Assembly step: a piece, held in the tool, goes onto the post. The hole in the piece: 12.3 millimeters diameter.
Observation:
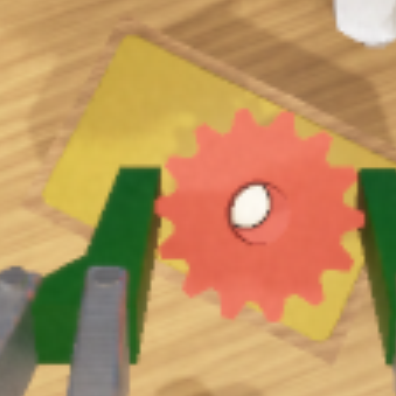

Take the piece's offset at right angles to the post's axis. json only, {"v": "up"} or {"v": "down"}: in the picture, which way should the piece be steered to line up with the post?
{"v": "up"}

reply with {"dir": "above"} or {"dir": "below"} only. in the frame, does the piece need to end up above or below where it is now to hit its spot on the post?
{"dir": "above"}
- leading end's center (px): [261, 214]
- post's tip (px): [245, 203]
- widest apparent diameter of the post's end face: 45 px
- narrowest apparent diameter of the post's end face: 44 px
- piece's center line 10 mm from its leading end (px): [259, 213]
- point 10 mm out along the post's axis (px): [245, 203]
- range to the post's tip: 19.2 cm
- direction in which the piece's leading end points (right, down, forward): [0.04, 0.20, 0.98]
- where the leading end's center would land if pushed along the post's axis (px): [261, 214]
